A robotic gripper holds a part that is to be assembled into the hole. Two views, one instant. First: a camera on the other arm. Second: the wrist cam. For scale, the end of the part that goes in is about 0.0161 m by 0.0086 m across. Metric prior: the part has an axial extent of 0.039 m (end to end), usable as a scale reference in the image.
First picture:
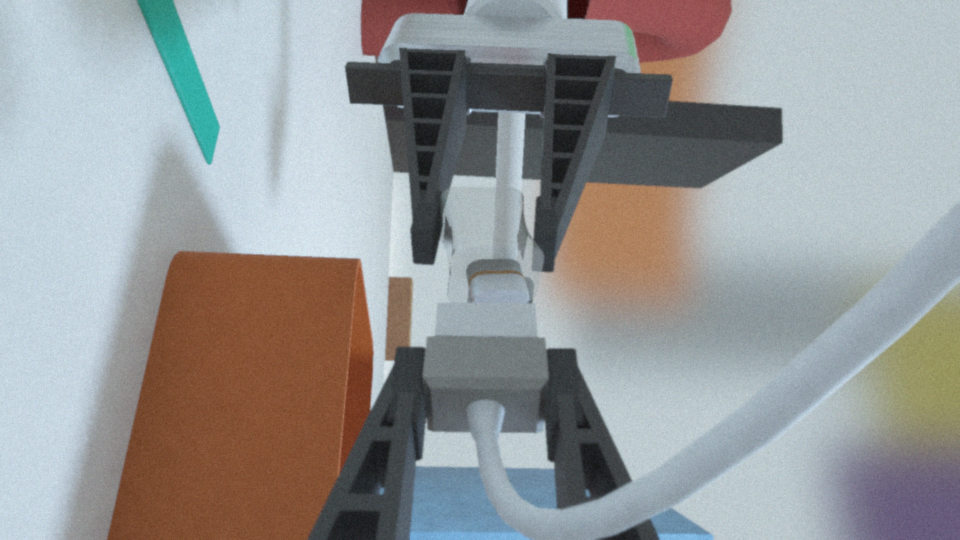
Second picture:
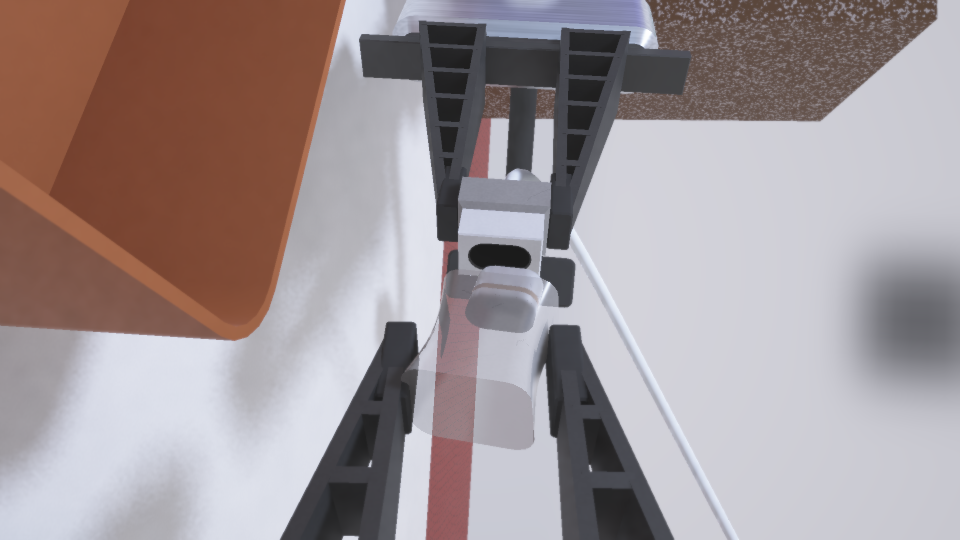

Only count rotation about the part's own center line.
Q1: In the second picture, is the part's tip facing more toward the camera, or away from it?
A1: away
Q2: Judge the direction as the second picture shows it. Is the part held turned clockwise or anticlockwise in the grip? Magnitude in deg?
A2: anticlockwise, 6 deg
